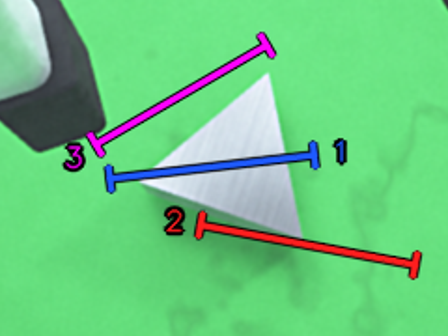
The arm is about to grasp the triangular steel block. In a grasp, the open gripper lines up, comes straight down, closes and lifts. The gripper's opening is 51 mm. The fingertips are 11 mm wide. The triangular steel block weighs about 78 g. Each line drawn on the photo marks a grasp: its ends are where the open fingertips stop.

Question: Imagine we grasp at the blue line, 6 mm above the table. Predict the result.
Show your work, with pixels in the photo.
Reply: Open fingertips: (109, 178) and (314, 155)
Way in: clear.
The fingers overlap it by 7 mm from their tips.
Width at the pads: 34 mm
Once gripped, the pads press on it head-on.
Weight: about 78 g
Center of mass: (237, 167), 6 mm horizontally from the middle of where it's gripped
The pads can hold that.
Answer: It's held firmly, and lifts cleanly.
